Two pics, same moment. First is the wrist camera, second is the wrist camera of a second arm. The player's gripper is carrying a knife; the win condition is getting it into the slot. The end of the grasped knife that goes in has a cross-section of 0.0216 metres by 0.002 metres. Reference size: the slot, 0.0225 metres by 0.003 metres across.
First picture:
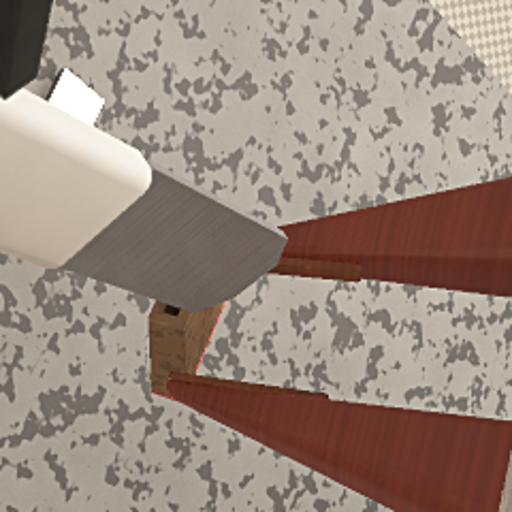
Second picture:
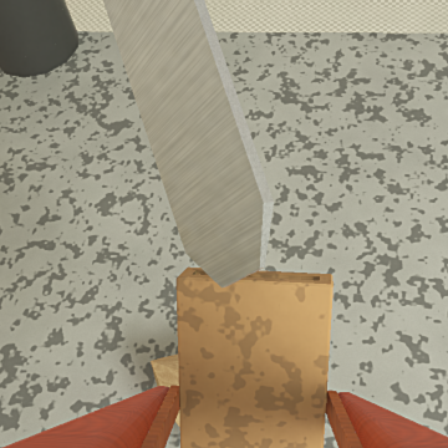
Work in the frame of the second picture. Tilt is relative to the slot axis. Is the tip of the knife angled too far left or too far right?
Too far right
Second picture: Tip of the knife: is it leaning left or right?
Right.
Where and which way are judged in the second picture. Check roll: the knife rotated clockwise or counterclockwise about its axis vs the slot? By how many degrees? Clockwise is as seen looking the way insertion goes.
40 degrees clockwise
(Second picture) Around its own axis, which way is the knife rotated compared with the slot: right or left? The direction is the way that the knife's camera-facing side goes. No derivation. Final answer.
left
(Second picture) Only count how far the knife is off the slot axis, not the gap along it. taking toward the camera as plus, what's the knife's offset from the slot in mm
+12.4 mm
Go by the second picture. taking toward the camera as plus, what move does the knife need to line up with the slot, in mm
-12.4 mm
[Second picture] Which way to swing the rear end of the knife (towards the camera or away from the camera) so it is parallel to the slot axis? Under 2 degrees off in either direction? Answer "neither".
towards
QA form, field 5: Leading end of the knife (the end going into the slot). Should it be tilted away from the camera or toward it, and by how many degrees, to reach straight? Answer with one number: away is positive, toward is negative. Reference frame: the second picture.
23°
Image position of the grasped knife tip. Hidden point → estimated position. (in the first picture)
[253, 279]
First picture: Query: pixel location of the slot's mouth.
[191, 265]
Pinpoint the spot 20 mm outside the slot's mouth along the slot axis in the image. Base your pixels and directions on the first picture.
[193, 214]
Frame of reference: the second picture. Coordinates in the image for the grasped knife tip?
[242, 278]
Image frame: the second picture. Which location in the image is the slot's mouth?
[256, 275]
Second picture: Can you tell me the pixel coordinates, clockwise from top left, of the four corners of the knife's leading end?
[221, 287], [259, 268], [264, 267], [226, 286]
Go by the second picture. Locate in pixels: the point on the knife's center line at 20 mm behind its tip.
[202, 158]
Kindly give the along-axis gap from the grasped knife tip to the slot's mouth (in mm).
2.8
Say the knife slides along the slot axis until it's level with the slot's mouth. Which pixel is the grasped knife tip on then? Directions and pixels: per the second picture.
[242, 295]
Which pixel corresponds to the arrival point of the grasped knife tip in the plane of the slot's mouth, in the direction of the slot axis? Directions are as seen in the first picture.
[252, 286]
